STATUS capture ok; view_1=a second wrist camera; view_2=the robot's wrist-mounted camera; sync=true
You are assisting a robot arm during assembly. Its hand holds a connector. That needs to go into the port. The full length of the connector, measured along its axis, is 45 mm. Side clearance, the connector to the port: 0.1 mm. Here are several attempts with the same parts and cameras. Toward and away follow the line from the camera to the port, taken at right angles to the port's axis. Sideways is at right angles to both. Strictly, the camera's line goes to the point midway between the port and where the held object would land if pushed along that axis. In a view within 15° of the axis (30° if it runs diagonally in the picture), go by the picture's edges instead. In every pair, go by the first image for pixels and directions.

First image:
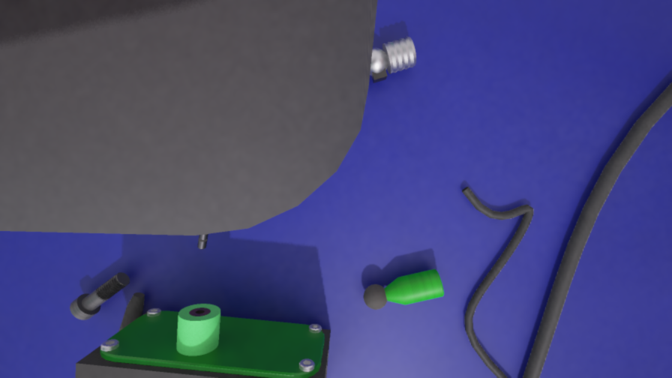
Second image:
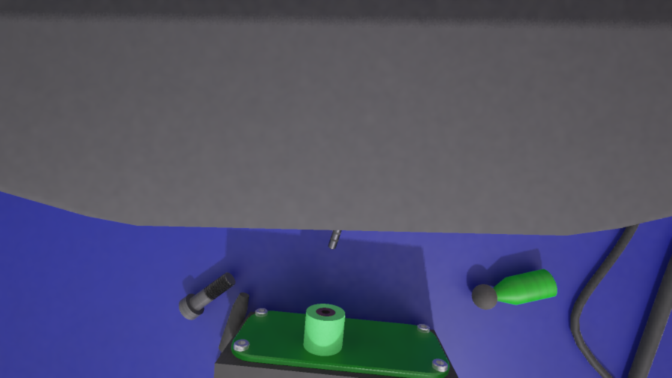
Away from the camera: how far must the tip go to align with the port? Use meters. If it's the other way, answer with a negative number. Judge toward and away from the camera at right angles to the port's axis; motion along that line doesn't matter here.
+0.0024

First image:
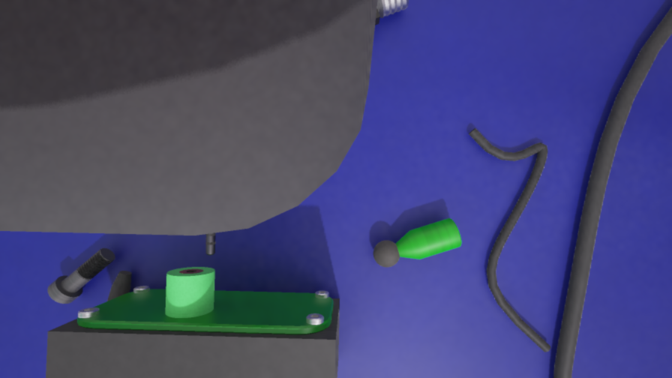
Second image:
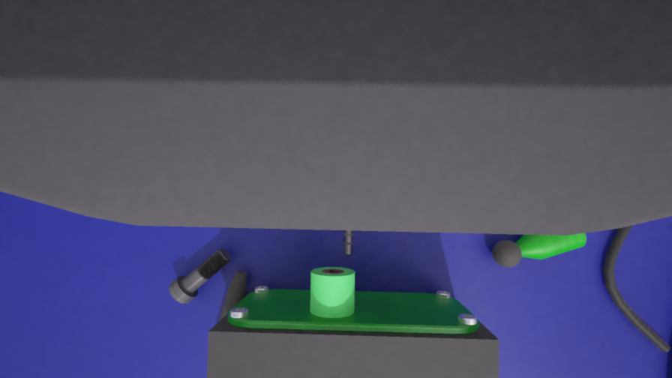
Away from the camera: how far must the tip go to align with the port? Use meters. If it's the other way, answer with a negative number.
-0.0013
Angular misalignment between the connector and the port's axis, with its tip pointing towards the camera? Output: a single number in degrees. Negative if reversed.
-4
